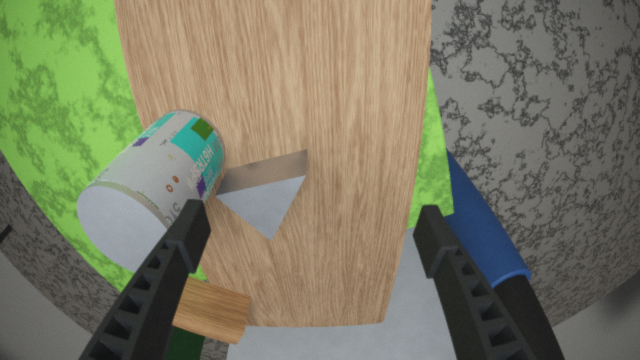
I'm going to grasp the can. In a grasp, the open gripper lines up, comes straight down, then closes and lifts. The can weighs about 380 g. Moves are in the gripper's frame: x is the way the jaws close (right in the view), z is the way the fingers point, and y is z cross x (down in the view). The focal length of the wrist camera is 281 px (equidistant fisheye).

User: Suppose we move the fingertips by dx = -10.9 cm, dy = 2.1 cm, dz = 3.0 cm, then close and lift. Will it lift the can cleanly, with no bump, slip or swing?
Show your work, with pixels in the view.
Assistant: Open fingertips: (85, 198) and (190, 206)
Their height above the table: 9.5 cm
Way in: clear.
The fingers overlap it by 1.5 cm from their tips.
Width at the pads: 7.2 cm
Once gripped, the pads press on it about 10° from head-on.
Weight: about 380 g
Center of mass: (159, 184), 1.5 cm horizontally from the middle of where it's gripped
The pads can hold that.
Answer: Yes

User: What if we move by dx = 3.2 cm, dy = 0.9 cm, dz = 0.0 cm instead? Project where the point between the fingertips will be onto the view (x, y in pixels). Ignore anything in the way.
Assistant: (389, 236)

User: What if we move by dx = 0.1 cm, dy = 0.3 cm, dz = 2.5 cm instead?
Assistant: (314, 187)
